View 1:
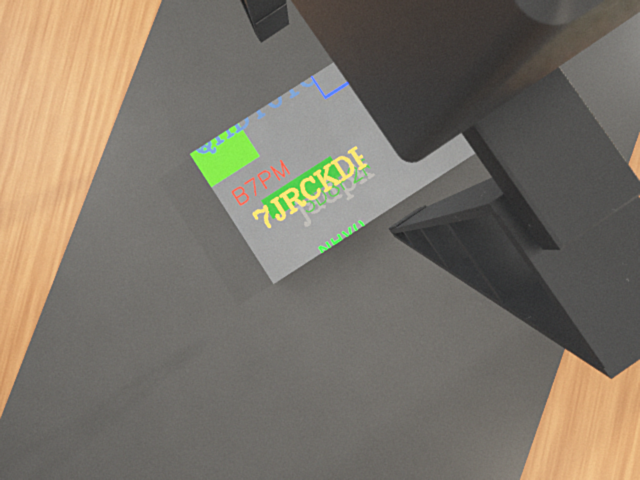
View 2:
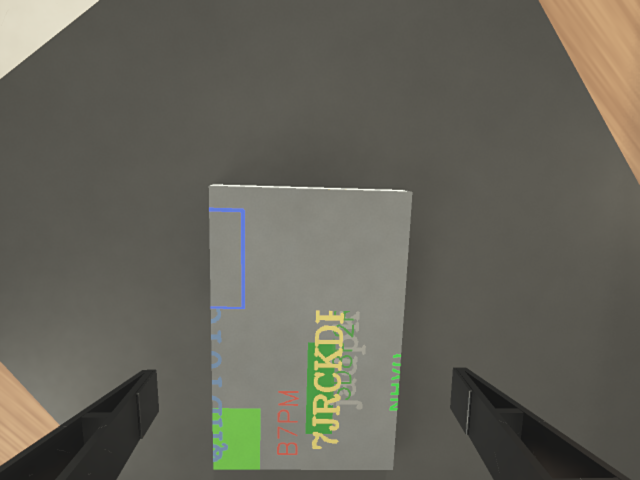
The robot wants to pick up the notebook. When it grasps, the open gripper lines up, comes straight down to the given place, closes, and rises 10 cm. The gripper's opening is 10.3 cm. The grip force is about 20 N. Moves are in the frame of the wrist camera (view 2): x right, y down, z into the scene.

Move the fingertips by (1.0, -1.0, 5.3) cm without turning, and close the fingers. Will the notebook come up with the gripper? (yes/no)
no

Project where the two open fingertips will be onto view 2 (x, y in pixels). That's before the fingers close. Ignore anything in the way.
(223, 327) and (437, 327)

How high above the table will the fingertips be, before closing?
0.5 cm
